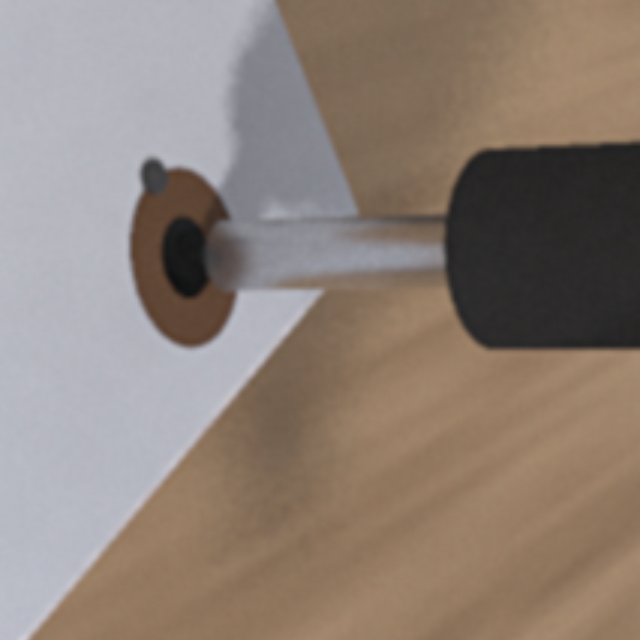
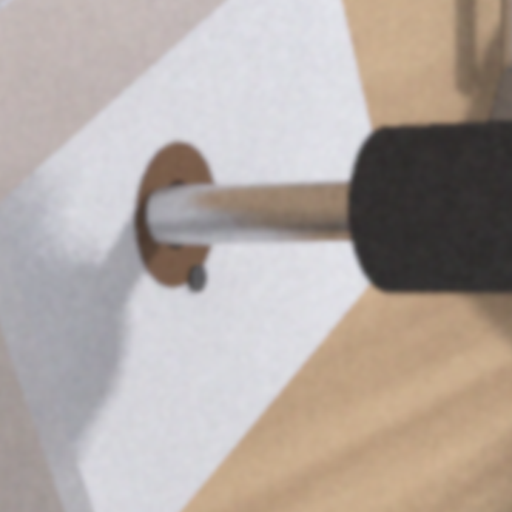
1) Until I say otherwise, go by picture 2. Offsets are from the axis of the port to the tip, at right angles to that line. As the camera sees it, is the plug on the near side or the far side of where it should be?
the near side
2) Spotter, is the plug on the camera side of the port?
Yes
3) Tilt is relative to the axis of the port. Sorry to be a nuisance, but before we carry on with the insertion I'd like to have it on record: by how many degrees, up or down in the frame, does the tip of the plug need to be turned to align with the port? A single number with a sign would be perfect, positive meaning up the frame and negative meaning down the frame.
+4°
